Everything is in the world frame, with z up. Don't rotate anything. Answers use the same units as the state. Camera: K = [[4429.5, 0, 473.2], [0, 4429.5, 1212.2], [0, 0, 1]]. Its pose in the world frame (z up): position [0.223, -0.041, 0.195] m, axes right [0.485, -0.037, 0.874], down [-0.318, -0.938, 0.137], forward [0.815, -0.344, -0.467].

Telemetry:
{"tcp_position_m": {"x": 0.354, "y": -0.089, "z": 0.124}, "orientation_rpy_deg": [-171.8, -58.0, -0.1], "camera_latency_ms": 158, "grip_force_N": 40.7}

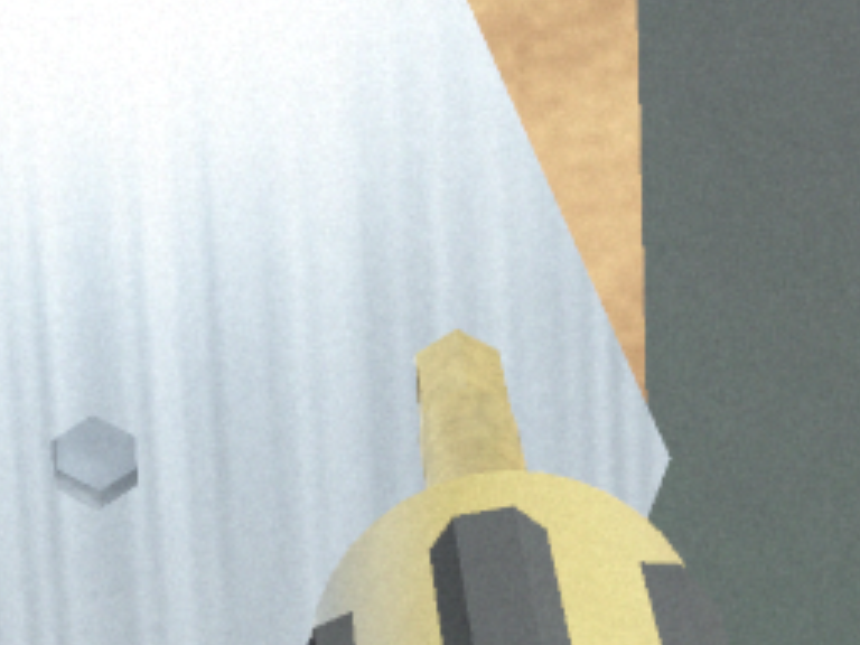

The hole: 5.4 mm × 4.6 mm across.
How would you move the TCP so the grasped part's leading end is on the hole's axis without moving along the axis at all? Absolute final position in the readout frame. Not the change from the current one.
{"x": 0.344, "y": -0.097, "z": 0.108}
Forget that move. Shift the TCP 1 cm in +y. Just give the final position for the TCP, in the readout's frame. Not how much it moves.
{"x": 0.354, "y": -0.079, "z": 0.124}
